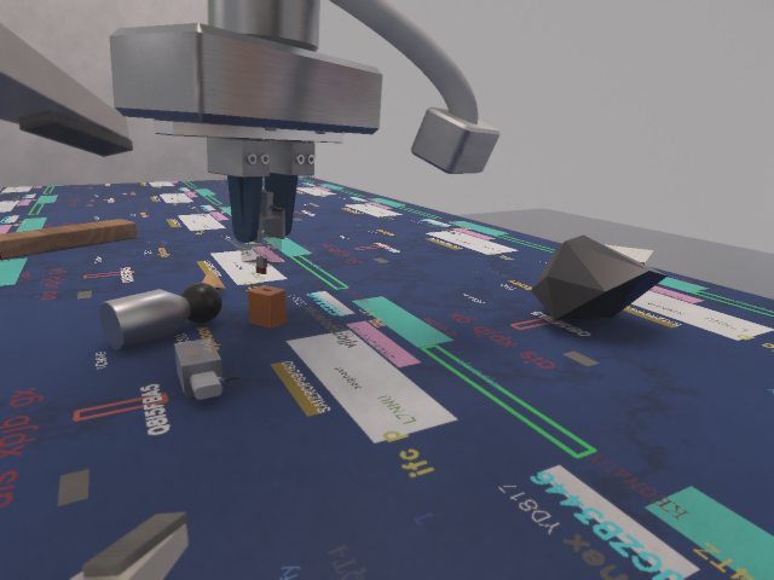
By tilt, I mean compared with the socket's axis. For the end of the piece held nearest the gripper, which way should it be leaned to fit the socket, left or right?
left
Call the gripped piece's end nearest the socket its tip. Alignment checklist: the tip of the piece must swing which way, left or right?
right
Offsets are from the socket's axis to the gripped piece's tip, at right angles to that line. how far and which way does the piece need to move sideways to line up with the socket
3 mm right
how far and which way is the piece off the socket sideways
3 mm left
